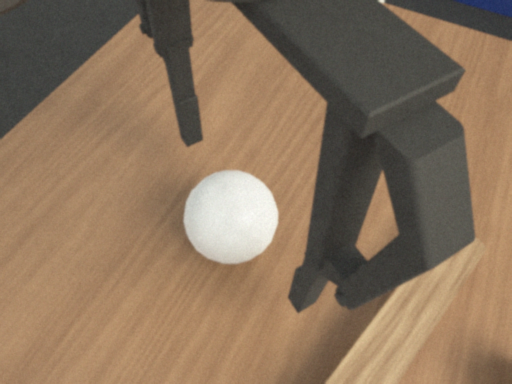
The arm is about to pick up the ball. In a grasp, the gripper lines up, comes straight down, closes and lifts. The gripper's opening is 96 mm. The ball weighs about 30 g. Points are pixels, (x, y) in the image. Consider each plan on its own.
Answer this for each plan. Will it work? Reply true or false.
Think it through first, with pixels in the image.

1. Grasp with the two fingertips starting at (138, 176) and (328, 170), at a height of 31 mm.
Way in: clear.
The fingers overlap it by 9 mm from their tips.
They meet a corner or a slope.
That's too steep for friction to hold.
Answer: false

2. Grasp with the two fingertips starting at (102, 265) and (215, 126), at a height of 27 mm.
Way in: clear.
Between the pads: nothing. They close 9 mm to the side of it.
Answer: false

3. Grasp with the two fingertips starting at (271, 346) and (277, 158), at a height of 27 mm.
Way in: clear.
The fingers overlap it by 11 mm from their tips.
They only catch its edge, so the first finger pushes it aside.
Answer: false

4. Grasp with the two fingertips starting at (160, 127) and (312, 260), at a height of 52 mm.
Way in: clear.
Between the pads: nothing. They close 6 mm short of it.
Answer: false

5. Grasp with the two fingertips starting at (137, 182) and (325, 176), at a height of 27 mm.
Way in: clear.
The fingers overlap it by 13 mm from their tips.
They only catch its edge, so the first finger pushes it aside.
Answer: false
